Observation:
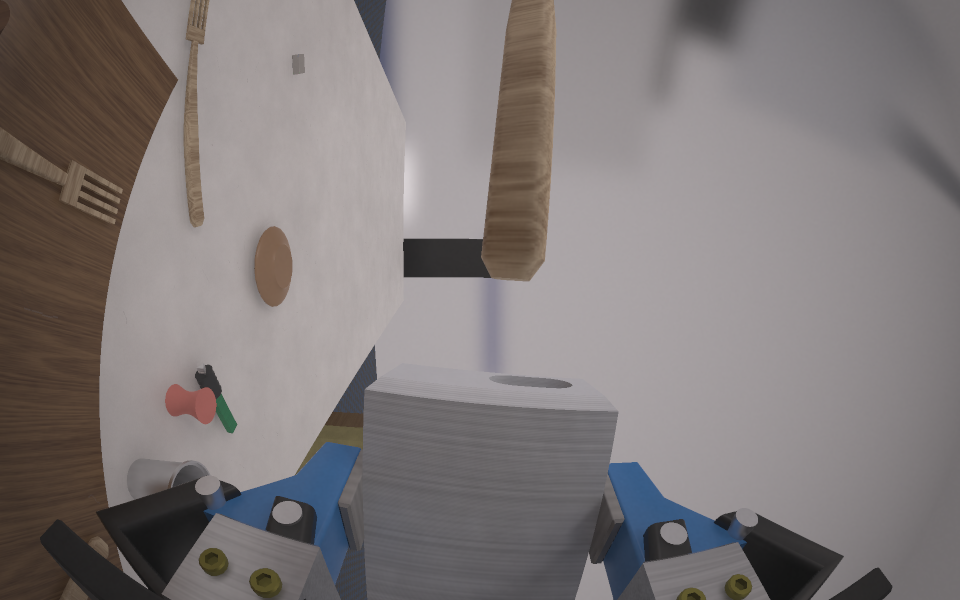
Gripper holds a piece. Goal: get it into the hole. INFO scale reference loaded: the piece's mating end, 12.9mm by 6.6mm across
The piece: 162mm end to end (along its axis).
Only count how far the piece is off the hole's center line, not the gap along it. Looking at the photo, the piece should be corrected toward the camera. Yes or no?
Yes

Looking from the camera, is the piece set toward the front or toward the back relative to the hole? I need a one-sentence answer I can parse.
It is set toward the back.

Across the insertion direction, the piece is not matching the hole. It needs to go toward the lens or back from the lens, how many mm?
Toward the lens, 3.4 mm.

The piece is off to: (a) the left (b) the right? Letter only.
a
